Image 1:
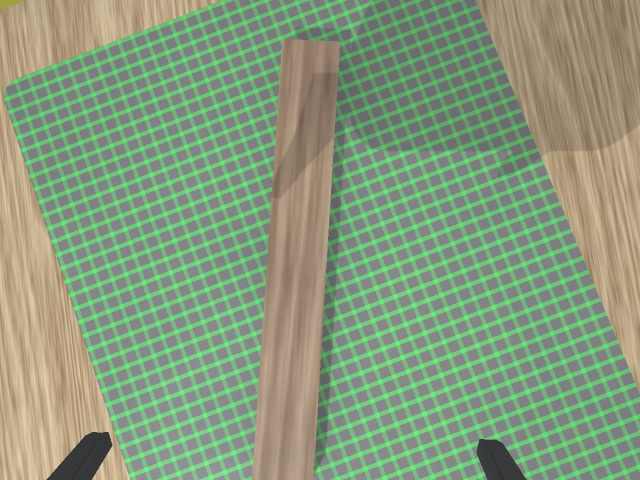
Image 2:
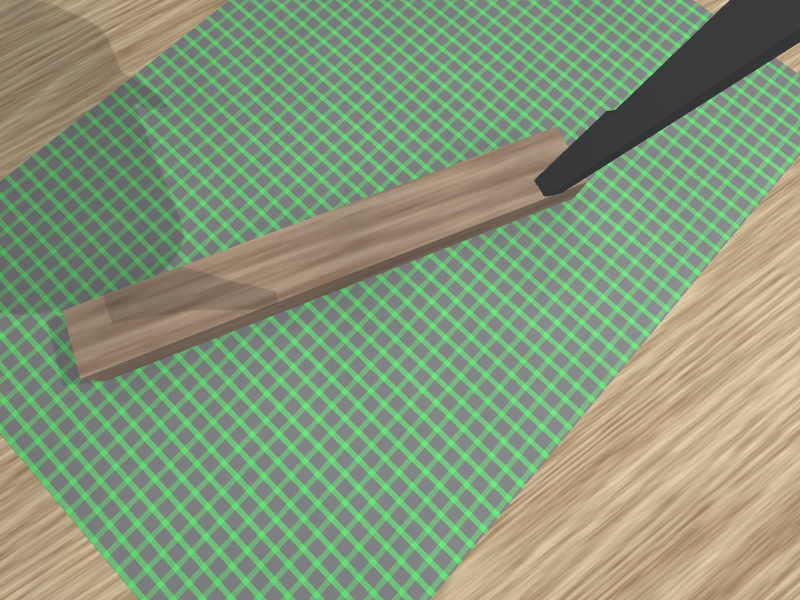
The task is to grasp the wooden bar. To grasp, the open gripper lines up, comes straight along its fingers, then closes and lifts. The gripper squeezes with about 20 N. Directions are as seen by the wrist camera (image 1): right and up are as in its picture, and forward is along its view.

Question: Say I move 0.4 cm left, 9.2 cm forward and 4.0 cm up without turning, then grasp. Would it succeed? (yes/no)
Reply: no

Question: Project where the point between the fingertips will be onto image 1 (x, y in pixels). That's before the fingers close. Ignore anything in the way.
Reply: (297, 270)

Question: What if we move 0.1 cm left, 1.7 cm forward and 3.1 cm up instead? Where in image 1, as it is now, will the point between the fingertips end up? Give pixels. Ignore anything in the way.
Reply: (292, 316)

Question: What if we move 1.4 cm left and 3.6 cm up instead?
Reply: (240, 311)
